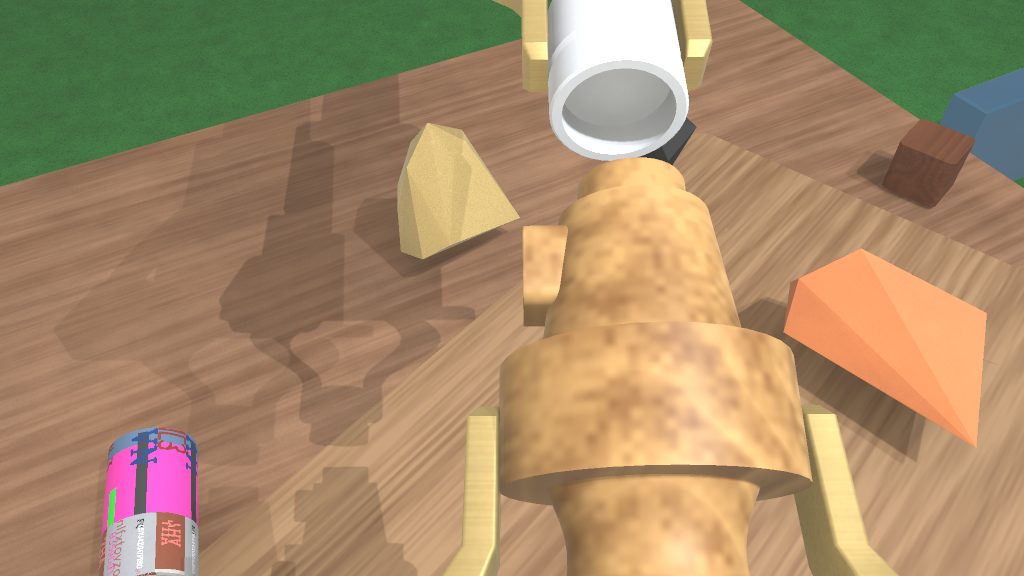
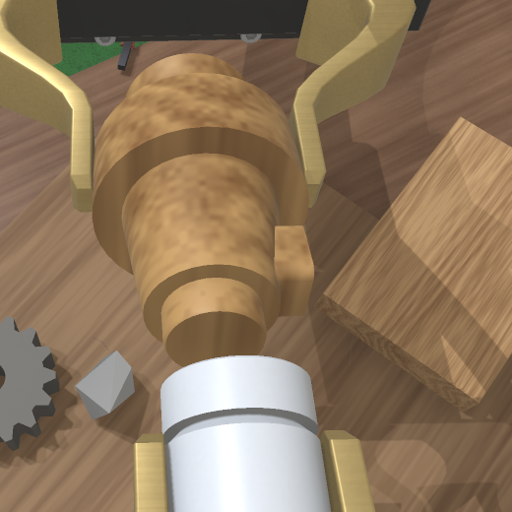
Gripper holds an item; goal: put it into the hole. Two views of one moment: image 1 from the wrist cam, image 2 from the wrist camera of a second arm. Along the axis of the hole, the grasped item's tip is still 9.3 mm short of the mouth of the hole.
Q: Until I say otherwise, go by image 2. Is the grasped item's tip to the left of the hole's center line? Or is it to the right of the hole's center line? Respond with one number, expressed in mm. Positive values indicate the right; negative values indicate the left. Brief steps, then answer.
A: Leading end at [215, 343], hole at [234, 386]
Gap along the axis ≈ 9.3 mm
Pushed straight in, it lands at [220, 400]
Its miss has a component of 15.8 px to the left
Scale that way ≈ 7.07 px/mm
Offset = 15.8 / 7.07 = 2.2 mm
=> -2.2
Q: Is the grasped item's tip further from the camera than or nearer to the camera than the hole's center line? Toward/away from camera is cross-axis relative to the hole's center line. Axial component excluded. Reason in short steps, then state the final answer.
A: Image 2: leading end at [215, 343], hole at [234, 386]
Image 1: leading end at [630, 184], hole at [618, 114]
Let g be the gap along the axis, d the offset away from image 2's camera, and s the offset to the right in image 2
s ≈ -2.2 mm
In image 2 it looks 6.6 mm out along the axis: 0.92 g - 0.39 d = 6.6
In image 1 it looks 10.4 mm out along the axis: 0.69 g + 0.69 d - 0.22 s = 10.4
Solving: g = 9.3 mm, d = 5.1 mm
=> Further
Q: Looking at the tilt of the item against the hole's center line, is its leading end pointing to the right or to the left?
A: Right
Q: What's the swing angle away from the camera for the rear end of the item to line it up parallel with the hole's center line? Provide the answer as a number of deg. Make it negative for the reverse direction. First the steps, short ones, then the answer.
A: Leading end at [215, 343]
50 mm back along its center line: [190, 142]
If it were straight, that would be at [194, 101]
The difference has a component of 36.1 px further from the camera
At about 3.61 px/mm, that's 36.1 / 3.61 = 10.0 mm
Its rear end leans asin(10.0 / 50) = 12° that way, so its leading end points nearer to the camera
=> -12
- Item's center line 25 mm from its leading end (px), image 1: [640, 345]
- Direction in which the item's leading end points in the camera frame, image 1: [0.00, -0.92, 0.38]
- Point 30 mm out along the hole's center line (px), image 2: [217, 212]
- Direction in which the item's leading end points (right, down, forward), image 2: [0.01, 0.74, -0.68]
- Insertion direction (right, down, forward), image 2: [0.01, 0.86, -0.51]
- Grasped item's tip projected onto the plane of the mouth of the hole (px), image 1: [625, 139]
